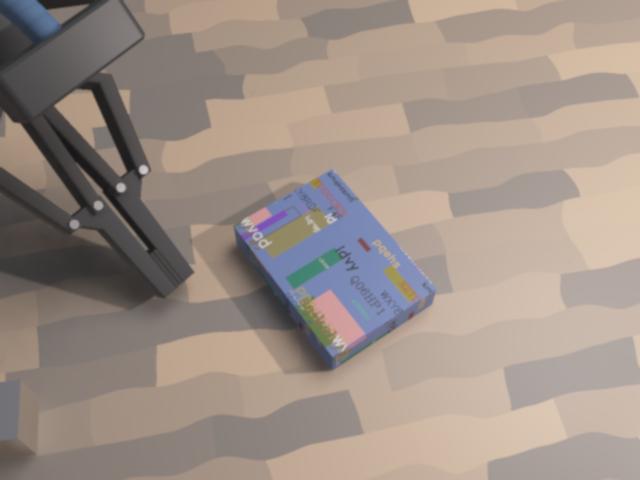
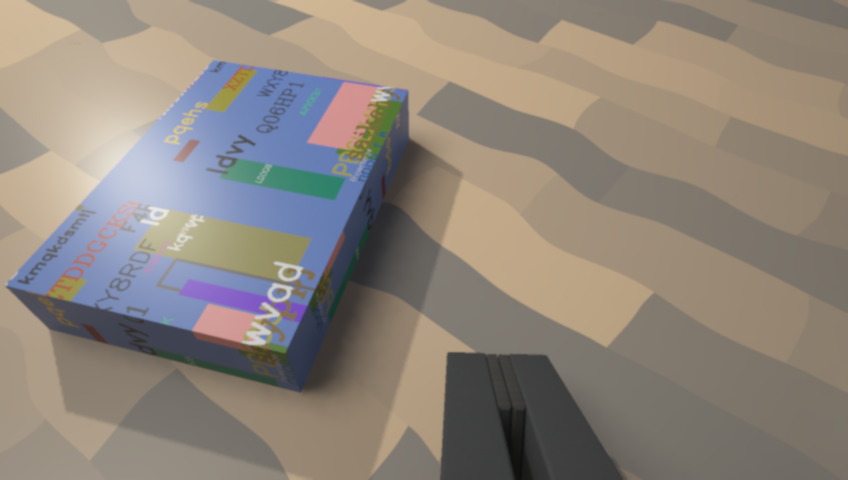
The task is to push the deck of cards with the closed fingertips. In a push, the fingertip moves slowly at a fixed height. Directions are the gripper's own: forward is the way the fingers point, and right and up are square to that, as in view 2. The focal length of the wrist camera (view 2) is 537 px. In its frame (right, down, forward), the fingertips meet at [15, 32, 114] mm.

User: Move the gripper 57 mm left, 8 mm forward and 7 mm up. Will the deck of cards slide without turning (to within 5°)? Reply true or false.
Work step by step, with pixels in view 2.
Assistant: The push goes from [495, 388] to [240, 334].
In view 2, it goes mostly left.
The center of mass is at [249, 196].
The push's line passes below the center of mass.
Pushing left, below the center of mass, turns it clockwise.
Answer: false
